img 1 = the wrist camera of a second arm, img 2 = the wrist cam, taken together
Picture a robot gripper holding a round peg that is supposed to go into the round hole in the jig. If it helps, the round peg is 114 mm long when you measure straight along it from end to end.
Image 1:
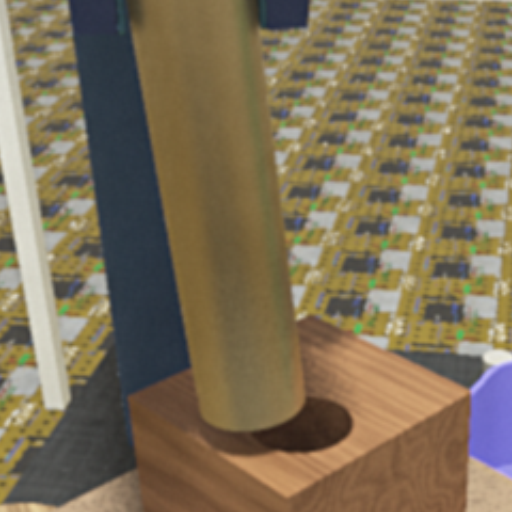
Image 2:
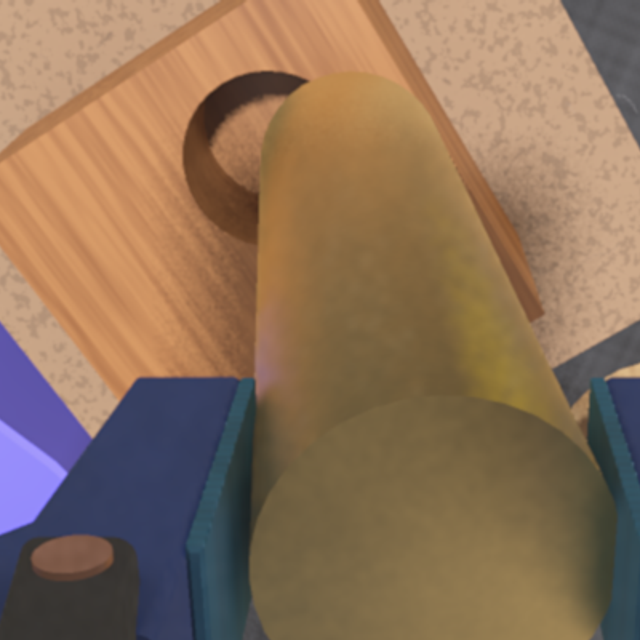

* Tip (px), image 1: [252, 401]
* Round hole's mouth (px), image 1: [301, 423]
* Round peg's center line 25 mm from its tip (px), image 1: [239, 313]
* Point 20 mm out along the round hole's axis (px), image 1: [298, 356]
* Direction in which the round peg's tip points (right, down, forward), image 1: [0.07, 0.86, 0.51]
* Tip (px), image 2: [352, 164]
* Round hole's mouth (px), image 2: [271, 161]
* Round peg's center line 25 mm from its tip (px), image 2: [362, 213]
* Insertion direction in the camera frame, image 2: [-0.03, -0.43, 0.90]
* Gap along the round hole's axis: 9.7 mm
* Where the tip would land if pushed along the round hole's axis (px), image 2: [353, 149]
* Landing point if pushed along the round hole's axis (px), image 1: [255, 434]
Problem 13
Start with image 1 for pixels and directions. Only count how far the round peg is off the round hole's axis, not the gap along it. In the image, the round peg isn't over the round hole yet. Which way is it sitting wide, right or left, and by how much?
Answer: Left, 12.1 mm
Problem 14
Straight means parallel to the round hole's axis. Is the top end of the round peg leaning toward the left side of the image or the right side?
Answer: Left side
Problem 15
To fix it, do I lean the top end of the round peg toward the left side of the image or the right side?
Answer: Right side
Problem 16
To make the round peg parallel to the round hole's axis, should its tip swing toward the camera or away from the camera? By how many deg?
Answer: 0°
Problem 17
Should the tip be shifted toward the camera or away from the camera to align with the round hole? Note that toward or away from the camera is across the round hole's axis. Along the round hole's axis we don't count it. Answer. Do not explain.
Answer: Away
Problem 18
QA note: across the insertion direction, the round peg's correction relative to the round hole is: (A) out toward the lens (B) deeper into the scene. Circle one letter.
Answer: B
